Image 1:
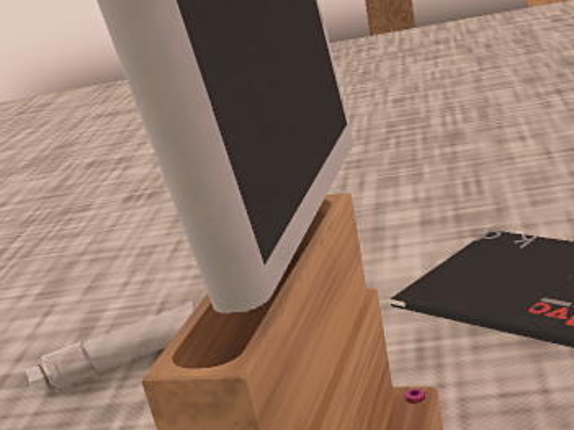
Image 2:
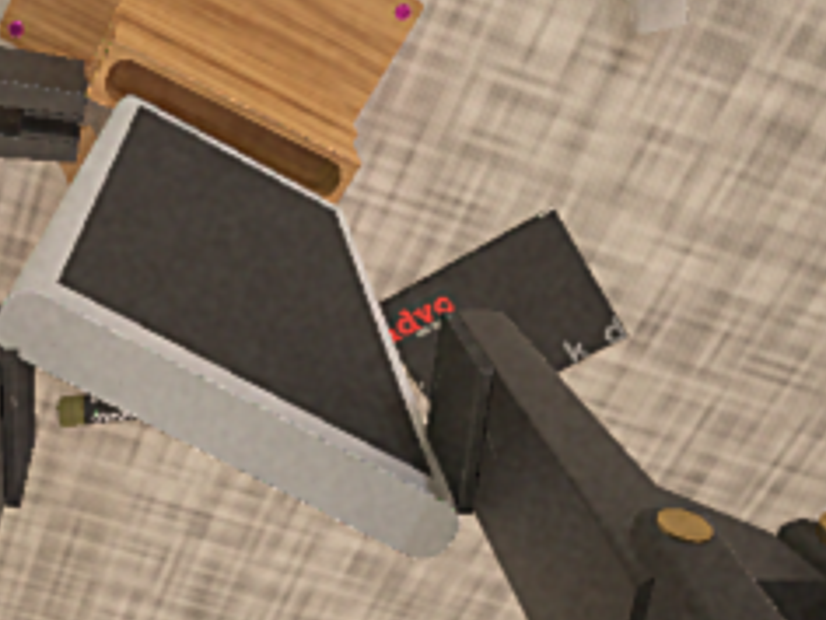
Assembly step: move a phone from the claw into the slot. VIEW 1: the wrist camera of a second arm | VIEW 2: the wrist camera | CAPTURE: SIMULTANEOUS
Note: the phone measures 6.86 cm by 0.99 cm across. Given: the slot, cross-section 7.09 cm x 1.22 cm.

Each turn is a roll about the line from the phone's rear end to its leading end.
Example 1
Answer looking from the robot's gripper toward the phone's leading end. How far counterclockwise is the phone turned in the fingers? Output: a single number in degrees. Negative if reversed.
-27
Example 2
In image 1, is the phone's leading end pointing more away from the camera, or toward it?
away
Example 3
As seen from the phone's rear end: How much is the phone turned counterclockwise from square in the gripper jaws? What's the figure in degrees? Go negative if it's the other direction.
-27
